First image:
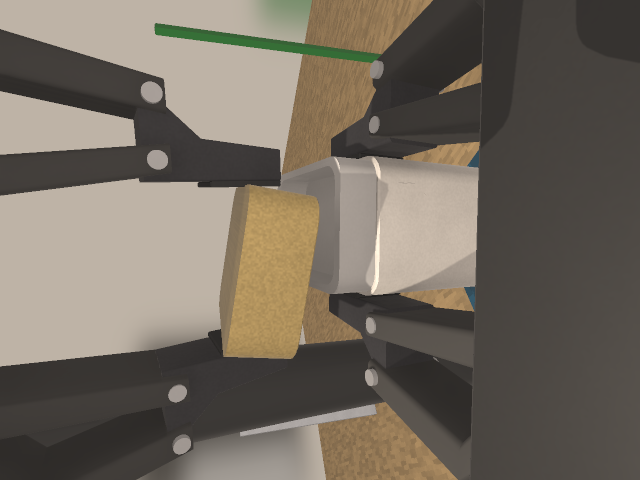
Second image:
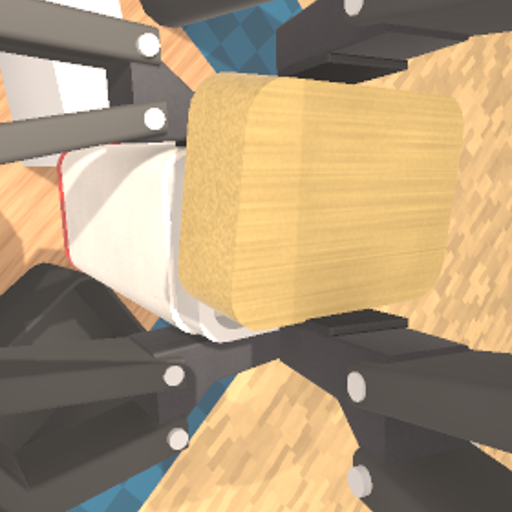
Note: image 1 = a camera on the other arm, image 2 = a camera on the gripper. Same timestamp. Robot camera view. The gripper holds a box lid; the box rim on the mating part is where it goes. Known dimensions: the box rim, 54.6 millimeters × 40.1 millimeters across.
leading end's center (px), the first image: (285,263)
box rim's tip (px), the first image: (302,225)
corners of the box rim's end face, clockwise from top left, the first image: (277,176), (340,152), (338,297), (277,273)
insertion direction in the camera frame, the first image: [0.90, -0.01, 0.43]
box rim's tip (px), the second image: (304,237)
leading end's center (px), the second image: (301,187)
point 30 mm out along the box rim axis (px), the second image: (393,256)
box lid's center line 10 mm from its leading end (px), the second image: (334,196)
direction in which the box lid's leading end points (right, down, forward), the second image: [-0.64, -0.22, 0.74]
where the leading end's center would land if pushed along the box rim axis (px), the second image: (281,185)
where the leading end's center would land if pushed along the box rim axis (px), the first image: (308,262)

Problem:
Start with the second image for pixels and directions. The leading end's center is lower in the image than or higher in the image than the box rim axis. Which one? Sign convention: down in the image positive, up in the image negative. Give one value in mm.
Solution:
-10.6

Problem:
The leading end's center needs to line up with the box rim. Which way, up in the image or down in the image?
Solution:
down

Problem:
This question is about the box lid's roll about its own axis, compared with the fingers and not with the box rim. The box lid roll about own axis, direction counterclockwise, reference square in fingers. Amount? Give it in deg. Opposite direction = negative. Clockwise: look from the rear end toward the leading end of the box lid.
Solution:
1

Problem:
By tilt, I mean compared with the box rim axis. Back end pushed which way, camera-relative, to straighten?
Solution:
Toward the camera.

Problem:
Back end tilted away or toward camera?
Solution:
away

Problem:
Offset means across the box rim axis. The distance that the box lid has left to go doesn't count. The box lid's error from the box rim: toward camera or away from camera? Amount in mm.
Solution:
Toward camera, 8.3 mm.

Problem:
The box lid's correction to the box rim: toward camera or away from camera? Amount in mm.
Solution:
Away from camera, 8.3 mm.

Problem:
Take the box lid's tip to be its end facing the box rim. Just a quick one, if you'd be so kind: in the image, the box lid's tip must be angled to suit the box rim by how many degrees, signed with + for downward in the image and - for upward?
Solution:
+6°

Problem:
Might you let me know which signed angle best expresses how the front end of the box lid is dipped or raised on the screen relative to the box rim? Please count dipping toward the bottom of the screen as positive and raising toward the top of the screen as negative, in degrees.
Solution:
-6°

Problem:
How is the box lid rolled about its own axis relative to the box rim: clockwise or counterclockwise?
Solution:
clockwise

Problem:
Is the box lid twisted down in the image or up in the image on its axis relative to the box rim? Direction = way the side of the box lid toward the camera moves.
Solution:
up

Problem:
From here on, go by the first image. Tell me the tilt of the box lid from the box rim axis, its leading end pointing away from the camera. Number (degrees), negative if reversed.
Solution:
-7
